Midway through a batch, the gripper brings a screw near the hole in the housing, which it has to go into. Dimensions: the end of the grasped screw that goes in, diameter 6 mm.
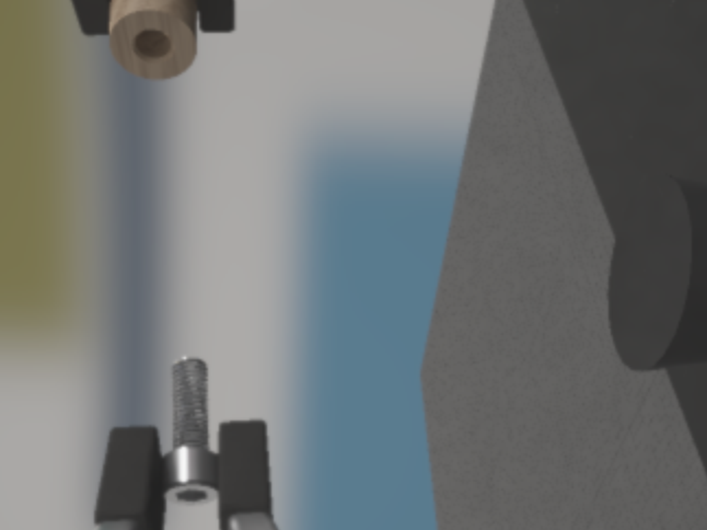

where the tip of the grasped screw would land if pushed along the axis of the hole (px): [191, 48]
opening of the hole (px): [153, 46]
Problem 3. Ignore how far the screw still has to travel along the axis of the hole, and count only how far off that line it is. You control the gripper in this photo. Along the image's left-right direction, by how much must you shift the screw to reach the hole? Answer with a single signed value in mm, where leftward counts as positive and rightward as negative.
+7 mm
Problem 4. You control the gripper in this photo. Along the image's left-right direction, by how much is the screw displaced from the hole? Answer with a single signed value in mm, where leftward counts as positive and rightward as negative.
-7 mm
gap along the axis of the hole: 70 mm
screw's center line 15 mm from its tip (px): [191, 447]
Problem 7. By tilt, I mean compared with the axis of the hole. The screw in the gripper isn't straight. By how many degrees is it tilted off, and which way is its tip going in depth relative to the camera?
4.7°, tip away from the camera
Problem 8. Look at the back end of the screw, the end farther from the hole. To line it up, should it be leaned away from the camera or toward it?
Away
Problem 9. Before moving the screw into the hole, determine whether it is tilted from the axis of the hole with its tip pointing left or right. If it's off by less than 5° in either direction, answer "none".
none
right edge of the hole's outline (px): [171, 48]
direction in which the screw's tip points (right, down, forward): [-0.06, -0.89, 0.45]
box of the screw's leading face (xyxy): [172, 356, 207, 374]
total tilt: 4.8°
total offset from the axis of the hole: 7 mm
